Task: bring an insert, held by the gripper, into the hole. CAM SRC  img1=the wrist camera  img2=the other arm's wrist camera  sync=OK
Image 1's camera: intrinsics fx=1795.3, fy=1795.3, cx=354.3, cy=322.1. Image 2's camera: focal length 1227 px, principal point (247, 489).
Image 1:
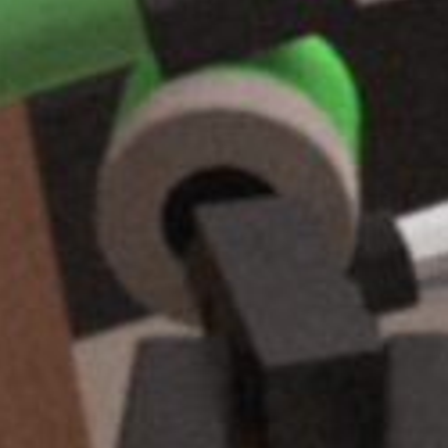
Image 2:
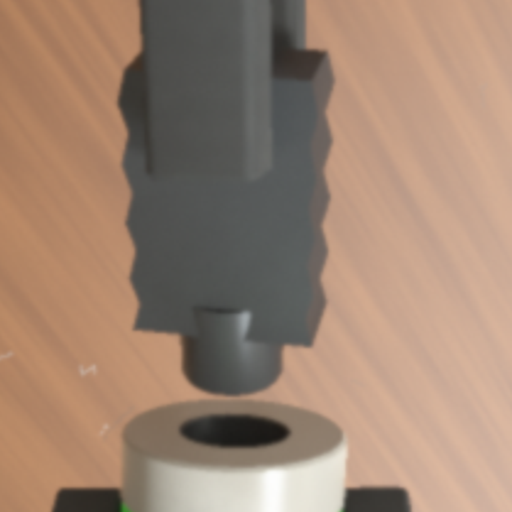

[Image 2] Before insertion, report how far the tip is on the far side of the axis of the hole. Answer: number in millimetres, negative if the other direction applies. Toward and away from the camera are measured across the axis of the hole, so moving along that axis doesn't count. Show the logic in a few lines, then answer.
Image 2: tip at (232, 371), hole at (234, 430)
Image 1: tip at (240, 261), hole at (225, 224)
Let g be the gap along the axis, d the offset away from image 2's camera, and s the offset to the right in image 2
s ≈ -0.4 mm
In image 2 it looks 6.0 mm out along the axis: 0.95 g + 0.31 d = 6.0
In image 1 it looks 1.8 mm across the axis (right is positive): -0.92 d - 0.38 s = 1.8
Solving: g = 6.9 mm, d = -1.8 mm
=> -1.8
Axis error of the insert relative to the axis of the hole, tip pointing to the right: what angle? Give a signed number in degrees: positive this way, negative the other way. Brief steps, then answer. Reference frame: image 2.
Tip at (232, 371)
10 mm back along its center line: (231, 280)
If it were straight, that would be at (235, 272)
The difference has a component of 3.7 px to the left
At about 10.33 px/mm, that's 3.7 / 10.33 = 0.4 mm
Its rear end leans asin(0.4 / 10) = 2° that way, so its tip points to the right
=> +2
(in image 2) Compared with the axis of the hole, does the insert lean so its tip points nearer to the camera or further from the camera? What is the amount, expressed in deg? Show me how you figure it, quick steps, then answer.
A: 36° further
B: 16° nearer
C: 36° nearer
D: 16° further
If it were straight, the insert would be seen about 75° from end-on
It's seen about 59° from end-on
Its rear end leans 75 - 59 = 16° nearer to the camera, so its tip points further from the camera
=> D
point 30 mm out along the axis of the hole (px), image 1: (197, 410)
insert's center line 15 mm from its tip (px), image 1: (279, 345)
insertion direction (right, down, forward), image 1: [0.01, -0.51, 0.86]
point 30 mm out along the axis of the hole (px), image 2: (243, 130)
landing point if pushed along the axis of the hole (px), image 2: (230, 435)
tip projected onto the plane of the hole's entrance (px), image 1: (245, 224)
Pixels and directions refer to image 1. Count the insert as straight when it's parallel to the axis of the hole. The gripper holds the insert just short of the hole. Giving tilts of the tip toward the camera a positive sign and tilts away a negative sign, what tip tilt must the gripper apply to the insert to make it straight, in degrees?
+4°
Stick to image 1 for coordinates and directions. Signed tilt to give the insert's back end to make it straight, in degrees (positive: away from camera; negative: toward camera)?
+4°
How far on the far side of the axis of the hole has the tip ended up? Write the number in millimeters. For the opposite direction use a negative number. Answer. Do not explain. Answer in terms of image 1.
-0.3
